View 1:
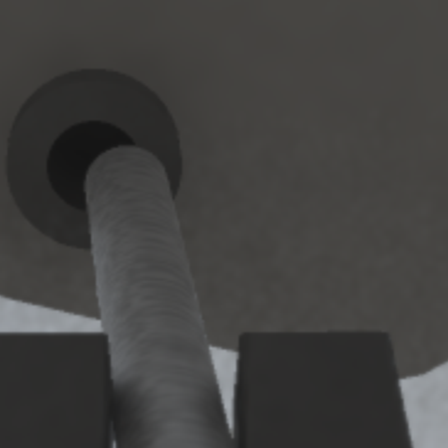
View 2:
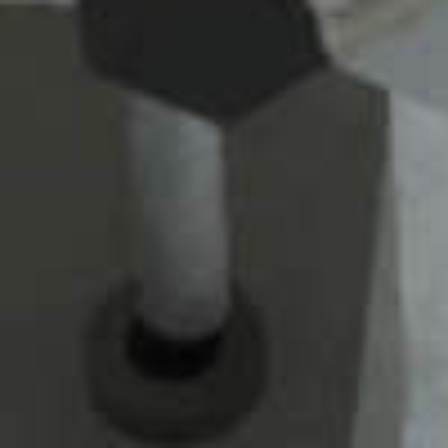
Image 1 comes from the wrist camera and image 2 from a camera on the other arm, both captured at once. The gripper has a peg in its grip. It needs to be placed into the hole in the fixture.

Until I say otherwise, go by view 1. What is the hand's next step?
Tilt the peg's back end 3 degrees left and 4 degrees toward the camera, pivoting on its tip. Shift the peg 3 mm left and 1 mm toward the camera. Then slide it straight in.
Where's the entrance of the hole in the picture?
(94, 166)
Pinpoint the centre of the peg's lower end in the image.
(125, 182)
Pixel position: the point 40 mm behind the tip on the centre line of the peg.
(168, 413)
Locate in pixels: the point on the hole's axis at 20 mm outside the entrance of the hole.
(93, 246)
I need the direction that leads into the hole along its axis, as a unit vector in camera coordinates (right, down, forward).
[-0.03, -0.37, 0.93]
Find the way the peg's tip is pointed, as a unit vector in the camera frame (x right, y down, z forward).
[-0.08, -0.43, 0.90]
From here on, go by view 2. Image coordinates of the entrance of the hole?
(173, 341)
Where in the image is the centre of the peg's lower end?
(185, 309)
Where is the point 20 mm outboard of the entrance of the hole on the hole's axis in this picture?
(150, 187)
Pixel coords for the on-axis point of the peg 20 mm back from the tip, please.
(177, 142)
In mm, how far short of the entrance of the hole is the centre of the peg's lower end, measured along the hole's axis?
0 mm
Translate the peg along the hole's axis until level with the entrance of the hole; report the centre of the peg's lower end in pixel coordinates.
(185, 312)
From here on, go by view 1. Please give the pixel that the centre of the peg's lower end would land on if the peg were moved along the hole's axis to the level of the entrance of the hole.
(125, 181)
